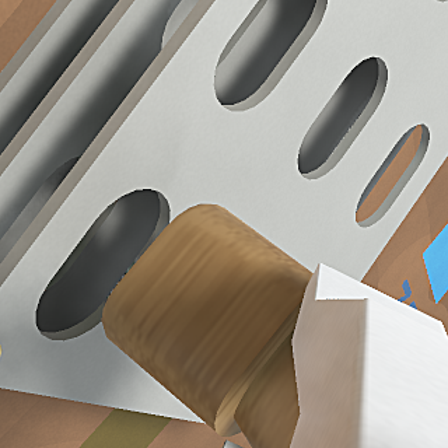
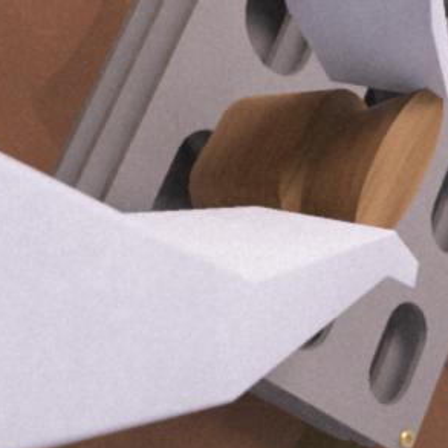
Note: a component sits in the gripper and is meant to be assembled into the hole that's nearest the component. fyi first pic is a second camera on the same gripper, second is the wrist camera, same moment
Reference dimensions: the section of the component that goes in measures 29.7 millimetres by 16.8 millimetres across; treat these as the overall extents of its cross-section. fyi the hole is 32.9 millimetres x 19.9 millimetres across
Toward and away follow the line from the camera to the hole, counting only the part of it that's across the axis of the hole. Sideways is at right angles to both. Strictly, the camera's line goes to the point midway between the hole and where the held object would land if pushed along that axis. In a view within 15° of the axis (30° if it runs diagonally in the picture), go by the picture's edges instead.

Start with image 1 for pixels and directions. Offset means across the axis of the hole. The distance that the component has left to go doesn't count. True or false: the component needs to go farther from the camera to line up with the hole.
True
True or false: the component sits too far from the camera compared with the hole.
False
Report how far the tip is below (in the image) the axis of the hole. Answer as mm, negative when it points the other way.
-5
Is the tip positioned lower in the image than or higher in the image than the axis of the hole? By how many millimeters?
5 mm higher
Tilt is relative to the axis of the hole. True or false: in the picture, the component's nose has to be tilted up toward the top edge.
False
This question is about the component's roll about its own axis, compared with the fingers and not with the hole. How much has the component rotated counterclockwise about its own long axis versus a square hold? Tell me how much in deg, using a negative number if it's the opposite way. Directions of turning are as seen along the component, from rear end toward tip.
-21
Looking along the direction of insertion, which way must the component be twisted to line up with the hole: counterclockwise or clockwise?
counterclockwise
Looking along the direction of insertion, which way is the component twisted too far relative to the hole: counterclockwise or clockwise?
clockwise
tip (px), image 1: [164, 270]
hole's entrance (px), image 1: [106, 265]
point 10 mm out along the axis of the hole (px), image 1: [143, 293]
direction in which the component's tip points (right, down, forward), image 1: [-0.78, -0.52, 0.35]
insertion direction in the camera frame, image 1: [-0.80, -0.49, 0.34]
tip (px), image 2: [236, 166]
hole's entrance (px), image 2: [201, 203]
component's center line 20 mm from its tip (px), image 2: [301, 166]
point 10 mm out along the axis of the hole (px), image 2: [230, 203]
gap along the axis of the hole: 14 mm
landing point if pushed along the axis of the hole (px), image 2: [197, 167]
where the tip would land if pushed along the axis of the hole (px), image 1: [112, 231]
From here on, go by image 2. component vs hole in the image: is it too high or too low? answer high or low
high
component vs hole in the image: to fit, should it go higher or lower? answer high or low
low
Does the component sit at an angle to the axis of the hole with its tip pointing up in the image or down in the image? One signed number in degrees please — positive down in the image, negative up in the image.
-1
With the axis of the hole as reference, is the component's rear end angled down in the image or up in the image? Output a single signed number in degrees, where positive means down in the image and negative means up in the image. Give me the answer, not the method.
1
